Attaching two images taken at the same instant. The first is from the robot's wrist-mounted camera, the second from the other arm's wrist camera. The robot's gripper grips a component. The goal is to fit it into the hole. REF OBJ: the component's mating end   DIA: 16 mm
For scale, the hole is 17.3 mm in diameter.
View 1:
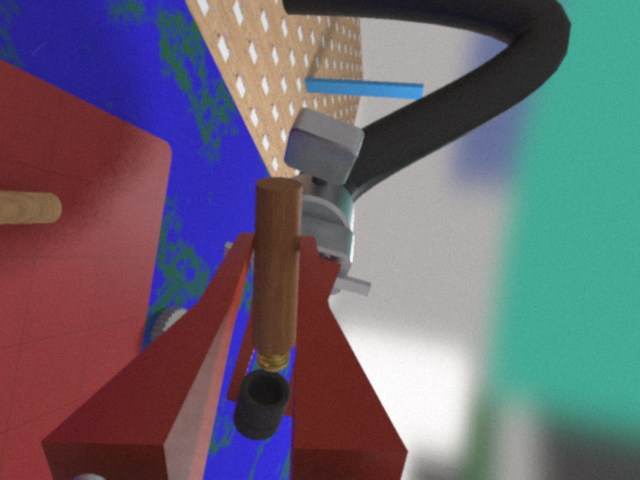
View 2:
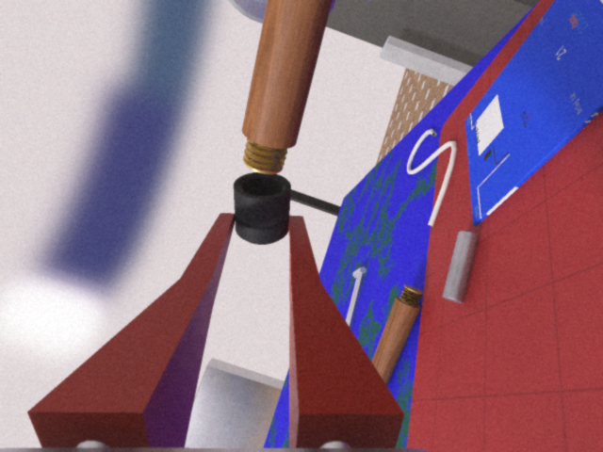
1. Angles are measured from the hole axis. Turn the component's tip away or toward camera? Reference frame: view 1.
away
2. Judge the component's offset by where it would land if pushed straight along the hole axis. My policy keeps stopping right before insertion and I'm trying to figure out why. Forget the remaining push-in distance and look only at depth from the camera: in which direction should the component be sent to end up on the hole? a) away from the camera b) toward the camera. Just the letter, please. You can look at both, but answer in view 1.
b
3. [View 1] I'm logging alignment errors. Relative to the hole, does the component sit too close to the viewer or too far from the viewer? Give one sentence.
It sits too far from the viewer.
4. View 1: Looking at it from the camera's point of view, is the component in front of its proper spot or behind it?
behind
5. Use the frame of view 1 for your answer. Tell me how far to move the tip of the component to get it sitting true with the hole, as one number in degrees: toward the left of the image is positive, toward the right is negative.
11°
